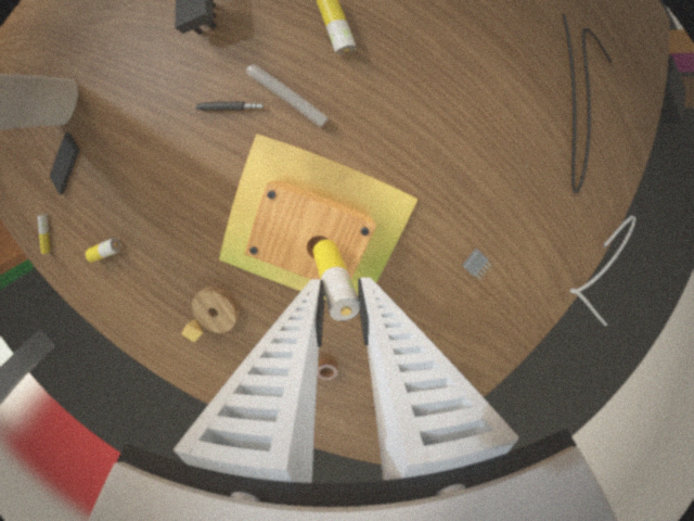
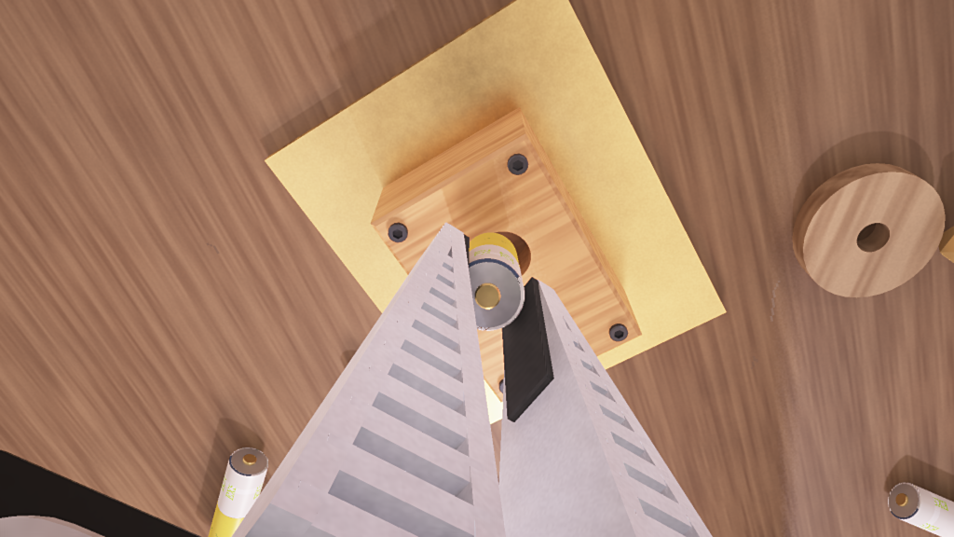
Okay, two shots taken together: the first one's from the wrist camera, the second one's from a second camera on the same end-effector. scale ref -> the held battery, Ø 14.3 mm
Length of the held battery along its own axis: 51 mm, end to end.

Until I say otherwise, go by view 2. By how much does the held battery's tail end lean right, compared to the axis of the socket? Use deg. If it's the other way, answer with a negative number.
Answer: -0.6
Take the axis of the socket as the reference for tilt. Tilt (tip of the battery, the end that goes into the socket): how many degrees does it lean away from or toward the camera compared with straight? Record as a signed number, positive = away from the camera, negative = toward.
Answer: 18.1°
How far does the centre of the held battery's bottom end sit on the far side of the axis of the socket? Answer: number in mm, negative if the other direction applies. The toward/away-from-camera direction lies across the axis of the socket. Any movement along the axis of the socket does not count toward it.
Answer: -2
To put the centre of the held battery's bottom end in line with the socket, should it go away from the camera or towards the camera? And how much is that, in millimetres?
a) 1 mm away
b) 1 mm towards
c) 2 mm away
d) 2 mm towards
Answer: c
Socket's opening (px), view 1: (319, 247)
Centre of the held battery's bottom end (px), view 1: (325, 250)
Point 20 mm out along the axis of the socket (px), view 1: (316, 259)
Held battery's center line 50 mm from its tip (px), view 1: (345, 310)
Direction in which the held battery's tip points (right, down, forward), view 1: [-0.22, -0.59, 0.78]
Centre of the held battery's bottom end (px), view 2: (490, 259)
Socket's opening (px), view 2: (502, 257)
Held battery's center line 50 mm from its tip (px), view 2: (487, 295)
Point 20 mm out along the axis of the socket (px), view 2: (505, 293)
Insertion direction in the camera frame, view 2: [0.00, -0.45, 0.89]
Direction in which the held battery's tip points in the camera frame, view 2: [0.03, -0.15, 0.99]
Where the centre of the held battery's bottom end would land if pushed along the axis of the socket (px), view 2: (490, 250)
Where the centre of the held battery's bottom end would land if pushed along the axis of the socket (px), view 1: (325, 247)
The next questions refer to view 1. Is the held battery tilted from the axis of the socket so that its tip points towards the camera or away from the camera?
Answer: Towards
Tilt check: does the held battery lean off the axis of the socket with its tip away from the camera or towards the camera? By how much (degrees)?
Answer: Towards, 11.4°
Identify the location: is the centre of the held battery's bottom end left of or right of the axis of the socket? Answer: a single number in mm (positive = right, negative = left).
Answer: 4
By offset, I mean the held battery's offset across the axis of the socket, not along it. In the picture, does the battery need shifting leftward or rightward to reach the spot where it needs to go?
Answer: It needs shifting leftward.
